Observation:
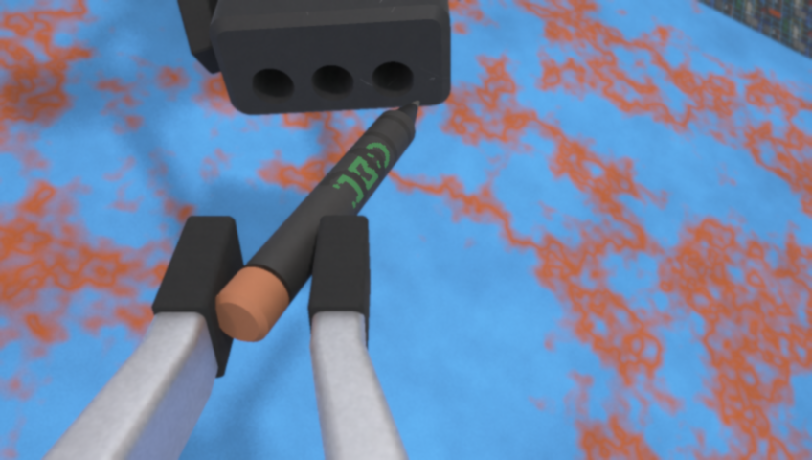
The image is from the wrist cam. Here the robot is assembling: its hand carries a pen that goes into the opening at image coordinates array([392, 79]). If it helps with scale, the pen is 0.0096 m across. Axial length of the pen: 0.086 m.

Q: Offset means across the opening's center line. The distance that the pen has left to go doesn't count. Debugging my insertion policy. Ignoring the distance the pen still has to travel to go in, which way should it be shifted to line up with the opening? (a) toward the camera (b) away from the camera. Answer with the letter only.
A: b
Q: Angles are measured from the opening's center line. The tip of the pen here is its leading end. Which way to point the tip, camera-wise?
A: Toward the camera.
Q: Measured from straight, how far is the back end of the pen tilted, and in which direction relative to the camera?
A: 14.6°, toward the camera
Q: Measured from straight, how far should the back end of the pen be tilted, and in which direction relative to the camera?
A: 14.6°, away from the camera
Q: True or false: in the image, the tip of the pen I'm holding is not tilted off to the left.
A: True
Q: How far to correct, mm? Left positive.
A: 6 mm
